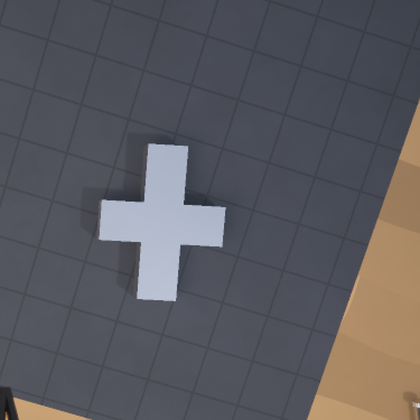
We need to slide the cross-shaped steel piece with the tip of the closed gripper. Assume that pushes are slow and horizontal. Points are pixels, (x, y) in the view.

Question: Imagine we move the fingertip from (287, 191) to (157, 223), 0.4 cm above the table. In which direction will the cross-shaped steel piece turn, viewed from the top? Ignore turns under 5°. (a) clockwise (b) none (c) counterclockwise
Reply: b
